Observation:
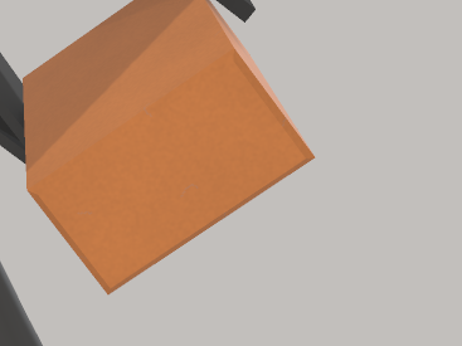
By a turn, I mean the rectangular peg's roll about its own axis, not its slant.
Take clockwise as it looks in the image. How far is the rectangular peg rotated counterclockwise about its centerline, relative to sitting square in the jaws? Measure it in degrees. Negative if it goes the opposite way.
-14

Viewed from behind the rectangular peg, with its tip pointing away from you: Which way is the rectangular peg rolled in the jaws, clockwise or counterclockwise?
Counterclockwise
